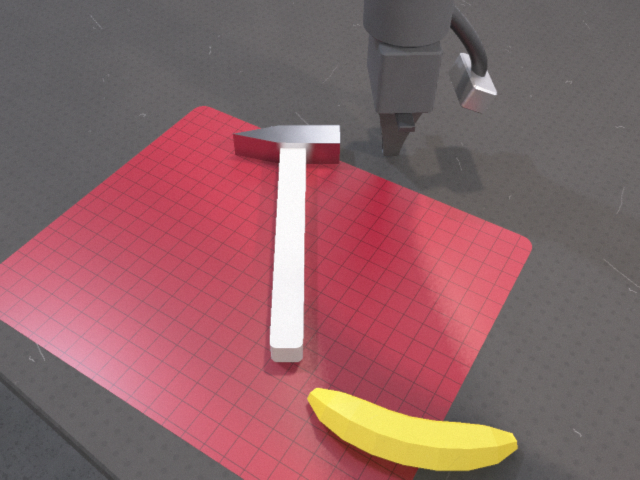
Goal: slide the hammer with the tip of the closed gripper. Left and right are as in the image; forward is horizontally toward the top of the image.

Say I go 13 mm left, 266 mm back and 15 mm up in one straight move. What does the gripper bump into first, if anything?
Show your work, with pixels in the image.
Path of the gripper's tip: (390, 152) to (402, 395)
Height above the table: 5 mm to 19 mm
Nothing is in the way.
Answer: Nothing
